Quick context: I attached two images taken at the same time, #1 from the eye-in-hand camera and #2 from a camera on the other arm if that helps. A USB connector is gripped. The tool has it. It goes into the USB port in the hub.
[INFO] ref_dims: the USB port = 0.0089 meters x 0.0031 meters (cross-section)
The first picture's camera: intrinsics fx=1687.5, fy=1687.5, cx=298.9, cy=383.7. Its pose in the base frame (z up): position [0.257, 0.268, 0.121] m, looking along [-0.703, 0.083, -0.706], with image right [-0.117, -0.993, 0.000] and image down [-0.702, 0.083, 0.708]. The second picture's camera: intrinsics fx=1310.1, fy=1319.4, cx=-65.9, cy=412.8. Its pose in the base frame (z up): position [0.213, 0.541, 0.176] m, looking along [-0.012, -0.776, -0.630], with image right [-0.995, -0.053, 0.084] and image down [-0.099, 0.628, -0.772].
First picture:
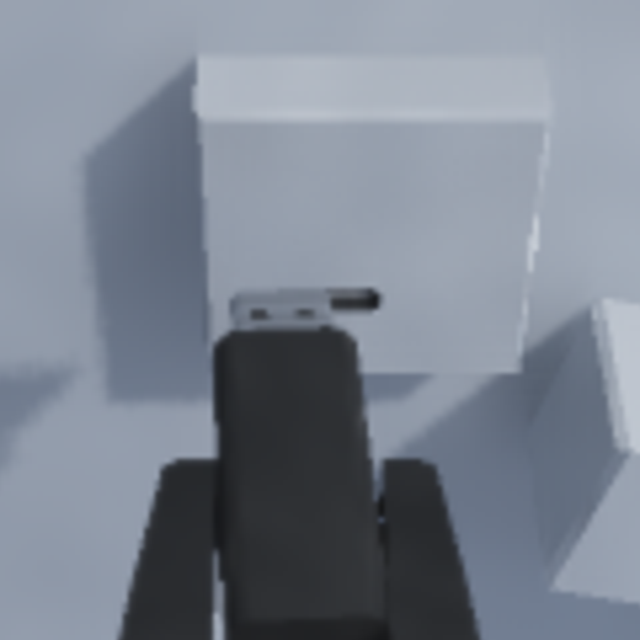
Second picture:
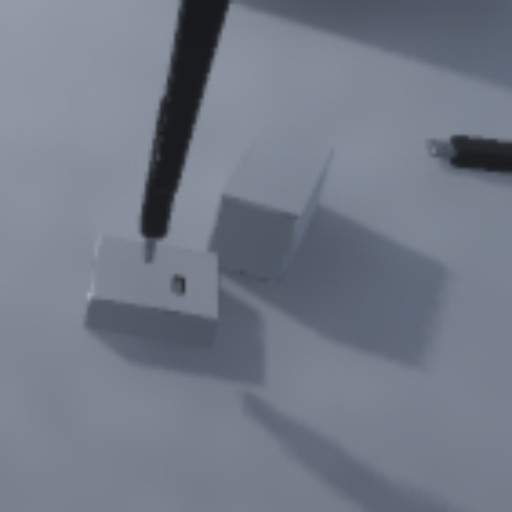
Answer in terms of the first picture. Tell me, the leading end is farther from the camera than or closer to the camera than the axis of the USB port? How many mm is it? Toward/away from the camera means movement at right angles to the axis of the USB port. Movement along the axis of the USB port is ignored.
closer, 8.9 mm

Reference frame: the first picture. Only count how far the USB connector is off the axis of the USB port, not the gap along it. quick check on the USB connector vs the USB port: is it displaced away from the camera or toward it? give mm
toward the camera, 8.9 mm
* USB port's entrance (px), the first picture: (332, 300)
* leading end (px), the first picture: (280, 298)
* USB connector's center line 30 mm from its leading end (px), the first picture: (302, 579)
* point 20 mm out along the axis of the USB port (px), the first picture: (336, 464)
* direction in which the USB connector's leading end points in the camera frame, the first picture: [-0.06, -0.69, 0.73]
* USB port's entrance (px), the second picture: (178, 285)
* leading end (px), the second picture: (148, 254)
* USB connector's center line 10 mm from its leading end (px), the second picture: (155, 215)
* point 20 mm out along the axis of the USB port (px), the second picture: (196, 211)
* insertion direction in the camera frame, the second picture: [-0.08, 0.77, 0.63]
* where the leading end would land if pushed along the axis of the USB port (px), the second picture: (140, 289)
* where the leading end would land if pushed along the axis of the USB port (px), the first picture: (281, 224)
